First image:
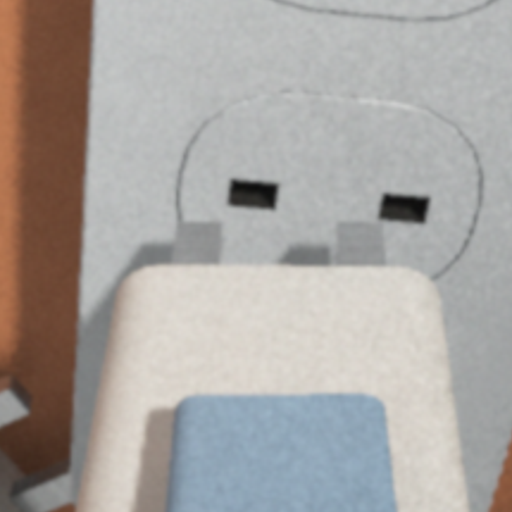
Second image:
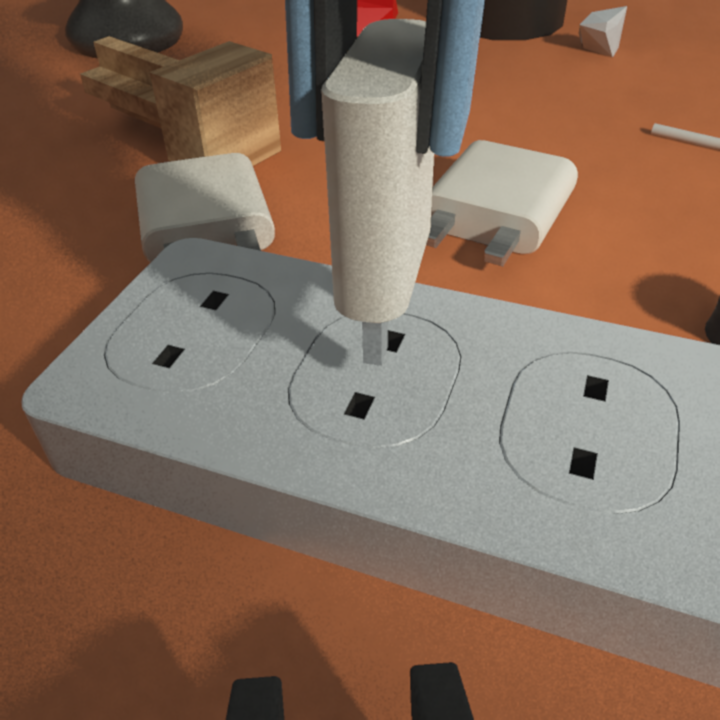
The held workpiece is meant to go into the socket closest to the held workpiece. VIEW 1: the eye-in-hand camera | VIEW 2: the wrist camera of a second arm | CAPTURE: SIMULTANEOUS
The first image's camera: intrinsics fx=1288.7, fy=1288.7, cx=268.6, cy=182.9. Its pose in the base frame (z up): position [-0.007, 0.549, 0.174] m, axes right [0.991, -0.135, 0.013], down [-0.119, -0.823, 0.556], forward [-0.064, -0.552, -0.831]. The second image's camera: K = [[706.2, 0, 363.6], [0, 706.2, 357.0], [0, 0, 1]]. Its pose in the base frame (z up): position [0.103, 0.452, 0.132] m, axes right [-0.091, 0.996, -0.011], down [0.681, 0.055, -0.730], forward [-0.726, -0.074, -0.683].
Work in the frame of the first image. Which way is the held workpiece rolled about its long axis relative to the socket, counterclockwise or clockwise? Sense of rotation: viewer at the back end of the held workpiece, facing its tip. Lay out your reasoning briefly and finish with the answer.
Across its tip, its midline runs from (178, 230) to (381, 231)
Matched to the socket, that would run from (178, 220) to (380, 242)
So it's rolled about 7° counterclockwise
Final answer: Counterclockwise
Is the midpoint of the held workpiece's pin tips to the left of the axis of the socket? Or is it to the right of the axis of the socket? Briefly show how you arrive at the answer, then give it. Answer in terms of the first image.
Tip at (279, 231), socket at (328, 201)
Gap along the axis ≈ 7.8 mm
Pushed straight in, it lands at (278, 199)
Its miss has a component of 50.0 px left
Scale that way ≈ 6.95 px/mm
Offset = 50.0 / 6.95 = 7.2 mm
Final answer: Left
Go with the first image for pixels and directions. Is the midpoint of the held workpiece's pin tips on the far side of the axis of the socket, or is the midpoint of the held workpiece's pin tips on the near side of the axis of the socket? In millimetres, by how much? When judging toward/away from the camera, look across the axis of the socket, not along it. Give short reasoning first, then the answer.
The first image: tip at (279, 231), socket at (328, 201)
The second image: tip at (385, 325), socket at (376, 371)
Let g be the gap along the axis, d the offset away from the first image's camera, and s the offset to the right in the first image
s ≈ -7.2 mm
In the first image it looks 3.5 mm out along the axis: 0.57 g + 0.82 d + 0.03 s = 3.5
In the second image it looks 2.0 mm across the axis (right is positive): -0.99 d - 0.15 s = 2.0
Solving: g = 7.9 mm, d = -0.9 mm
Final answer: Near side, 0.9 mm
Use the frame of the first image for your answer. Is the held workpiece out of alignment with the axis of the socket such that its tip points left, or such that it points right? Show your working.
Tip at (279, 231)
30 mm back along its center line: (276, 381)
If it were straight, that would be at (284, 378)
The difference has a component of 9.0 px left
At about 8.36 px/mm, that's 9.0 / 8.36 = 1.1 mm
Its back end leans asin(1.1 / 30) = 2° that way, so its tip points right
Final answer: Right
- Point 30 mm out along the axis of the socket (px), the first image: (341, 338)
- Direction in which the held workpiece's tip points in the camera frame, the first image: [0.02, -0.57, 0.82]
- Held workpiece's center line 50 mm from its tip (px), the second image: (385, 105)
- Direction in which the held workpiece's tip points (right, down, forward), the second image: [0.02, 0.76, 0.66]
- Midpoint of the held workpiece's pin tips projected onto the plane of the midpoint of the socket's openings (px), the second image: (385, 350)
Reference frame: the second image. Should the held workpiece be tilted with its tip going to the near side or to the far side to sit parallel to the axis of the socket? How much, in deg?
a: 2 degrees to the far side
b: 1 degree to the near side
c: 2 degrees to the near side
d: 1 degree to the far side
a
